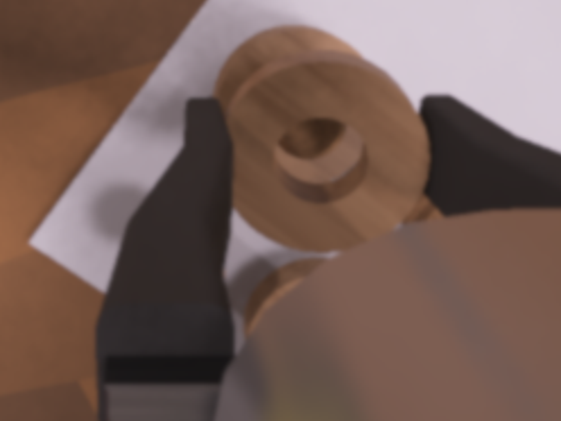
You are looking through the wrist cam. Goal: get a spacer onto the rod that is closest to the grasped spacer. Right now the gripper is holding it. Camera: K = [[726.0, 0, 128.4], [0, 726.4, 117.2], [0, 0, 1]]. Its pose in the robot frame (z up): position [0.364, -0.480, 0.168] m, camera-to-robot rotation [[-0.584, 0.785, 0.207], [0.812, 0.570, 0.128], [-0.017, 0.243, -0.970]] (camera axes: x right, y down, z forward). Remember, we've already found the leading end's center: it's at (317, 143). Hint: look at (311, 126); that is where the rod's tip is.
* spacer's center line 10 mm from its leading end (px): (319, 158)
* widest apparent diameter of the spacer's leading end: 198 px
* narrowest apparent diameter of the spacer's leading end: 180 px
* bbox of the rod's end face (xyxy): [281, 97, 341, 154]
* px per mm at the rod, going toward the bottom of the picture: 3.8
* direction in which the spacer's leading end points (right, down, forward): [0.19, -0.31, 0.93]
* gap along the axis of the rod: 14 mm
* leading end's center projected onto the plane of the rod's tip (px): (304, 127)
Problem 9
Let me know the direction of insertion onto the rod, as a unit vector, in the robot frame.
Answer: [0.00, 0.00, -1.00]
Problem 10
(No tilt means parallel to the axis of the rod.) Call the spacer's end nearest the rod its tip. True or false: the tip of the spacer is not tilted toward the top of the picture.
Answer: False
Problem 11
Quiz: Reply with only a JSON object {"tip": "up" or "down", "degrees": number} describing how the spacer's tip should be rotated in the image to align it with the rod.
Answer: {"tip": "down", "degrees": 4}
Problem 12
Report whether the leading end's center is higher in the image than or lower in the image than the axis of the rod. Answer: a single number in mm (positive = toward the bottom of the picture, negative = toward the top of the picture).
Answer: 0
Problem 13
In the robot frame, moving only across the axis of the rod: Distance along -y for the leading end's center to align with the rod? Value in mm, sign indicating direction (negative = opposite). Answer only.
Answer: -1
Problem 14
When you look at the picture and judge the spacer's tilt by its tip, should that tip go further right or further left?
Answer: The tip should go further left.
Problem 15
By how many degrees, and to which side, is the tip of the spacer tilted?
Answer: 10° to the right
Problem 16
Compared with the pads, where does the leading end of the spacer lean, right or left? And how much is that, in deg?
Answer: 10 degrees right
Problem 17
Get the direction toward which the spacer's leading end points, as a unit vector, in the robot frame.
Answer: [-0.16, 0.10, -0.98]
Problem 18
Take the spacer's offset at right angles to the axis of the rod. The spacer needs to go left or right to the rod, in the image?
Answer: Right
